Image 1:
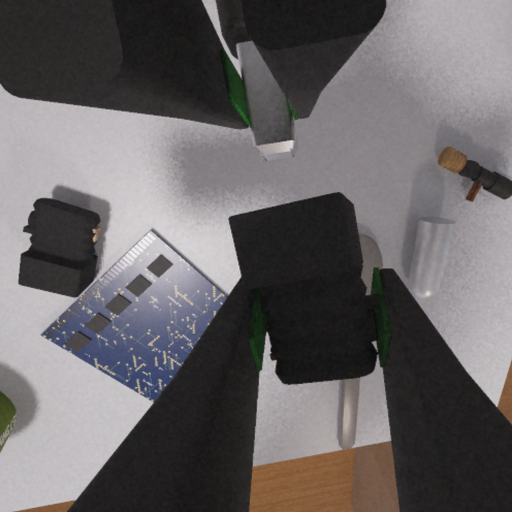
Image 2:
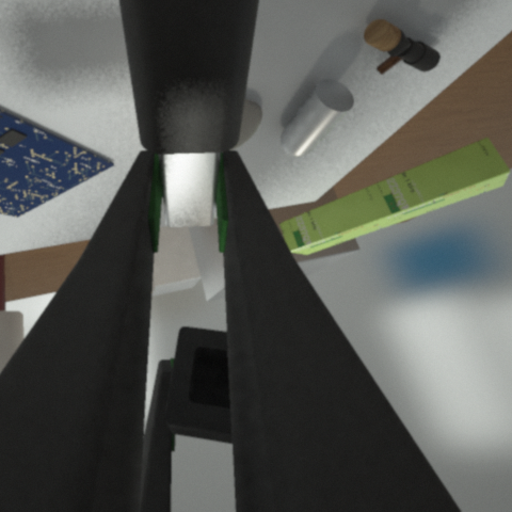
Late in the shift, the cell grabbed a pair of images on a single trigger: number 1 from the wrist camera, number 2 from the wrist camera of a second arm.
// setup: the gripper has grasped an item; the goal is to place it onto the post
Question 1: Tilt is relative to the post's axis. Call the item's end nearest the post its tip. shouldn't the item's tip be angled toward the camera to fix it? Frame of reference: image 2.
yes
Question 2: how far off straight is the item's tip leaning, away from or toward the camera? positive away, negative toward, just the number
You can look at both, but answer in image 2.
+3°
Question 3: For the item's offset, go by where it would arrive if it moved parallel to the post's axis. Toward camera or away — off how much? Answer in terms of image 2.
31.6 mm toward the camera.
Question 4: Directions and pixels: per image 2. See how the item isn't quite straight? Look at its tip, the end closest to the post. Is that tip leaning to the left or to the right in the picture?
Left
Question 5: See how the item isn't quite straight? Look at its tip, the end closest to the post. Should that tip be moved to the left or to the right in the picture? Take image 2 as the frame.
Right
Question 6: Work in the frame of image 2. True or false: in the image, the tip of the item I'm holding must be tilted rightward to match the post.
True
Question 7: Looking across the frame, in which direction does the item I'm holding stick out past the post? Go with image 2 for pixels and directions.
To the right.
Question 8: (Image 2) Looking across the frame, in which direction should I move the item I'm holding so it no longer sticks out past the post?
To the left.
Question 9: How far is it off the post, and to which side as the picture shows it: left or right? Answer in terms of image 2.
8.9 mm to the right
